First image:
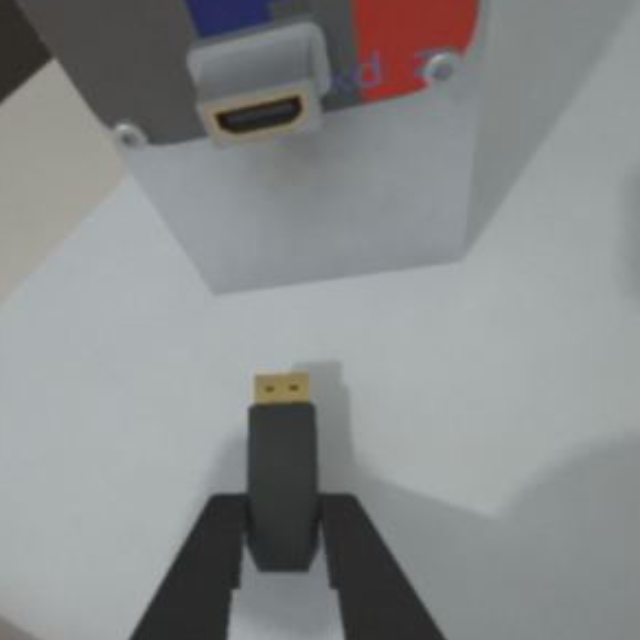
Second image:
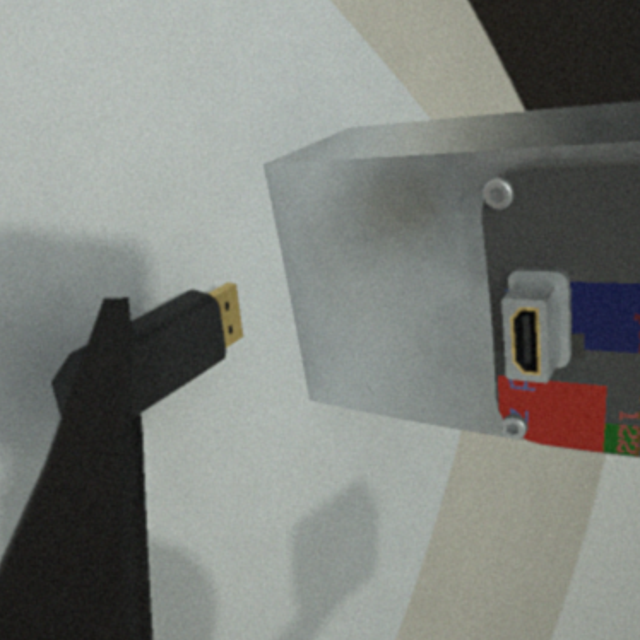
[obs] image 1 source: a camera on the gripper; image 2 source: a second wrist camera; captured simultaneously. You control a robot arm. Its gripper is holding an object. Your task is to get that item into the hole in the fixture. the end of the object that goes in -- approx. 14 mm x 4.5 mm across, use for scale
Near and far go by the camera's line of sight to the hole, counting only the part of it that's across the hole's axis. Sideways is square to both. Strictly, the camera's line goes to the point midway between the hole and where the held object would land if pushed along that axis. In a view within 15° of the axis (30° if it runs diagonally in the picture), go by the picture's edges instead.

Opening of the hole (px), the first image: (259, 117)
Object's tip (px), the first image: (282, 376)
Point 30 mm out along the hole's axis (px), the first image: (258, 268)
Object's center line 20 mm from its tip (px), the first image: (282, 450)
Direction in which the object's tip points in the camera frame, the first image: [0.00, -0.93, 0.36]
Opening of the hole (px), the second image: (525, 341)
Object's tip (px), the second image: (233, 308)
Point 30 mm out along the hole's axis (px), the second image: (470, 420)
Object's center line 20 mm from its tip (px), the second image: (173, 345)
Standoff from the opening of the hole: 19.9 mm
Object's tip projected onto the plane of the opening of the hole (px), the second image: (284, 276)
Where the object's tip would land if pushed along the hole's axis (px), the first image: (281, 310)

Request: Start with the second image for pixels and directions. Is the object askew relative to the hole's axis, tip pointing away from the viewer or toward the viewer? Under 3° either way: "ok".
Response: ok

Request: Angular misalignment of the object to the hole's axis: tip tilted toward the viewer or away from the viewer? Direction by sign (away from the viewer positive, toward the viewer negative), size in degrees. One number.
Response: 0

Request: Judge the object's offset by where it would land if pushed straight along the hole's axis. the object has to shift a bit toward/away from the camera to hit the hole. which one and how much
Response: toward, 41.1 mm

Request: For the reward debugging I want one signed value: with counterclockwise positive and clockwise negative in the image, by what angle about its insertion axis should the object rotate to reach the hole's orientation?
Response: 6°

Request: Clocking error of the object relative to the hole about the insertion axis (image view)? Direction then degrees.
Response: CW 6 deg

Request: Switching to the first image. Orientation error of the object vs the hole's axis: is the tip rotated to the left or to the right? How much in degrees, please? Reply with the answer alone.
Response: 0°

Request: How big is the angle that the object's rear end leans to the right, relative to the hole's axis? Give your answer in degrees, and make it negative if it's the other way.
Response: 0

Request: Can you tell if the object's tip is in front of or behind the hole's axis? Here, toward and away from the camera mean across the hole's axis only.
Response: Behind

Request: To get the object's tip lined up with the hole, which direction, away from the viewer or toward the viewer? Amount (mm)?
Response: 63.9 mm toward
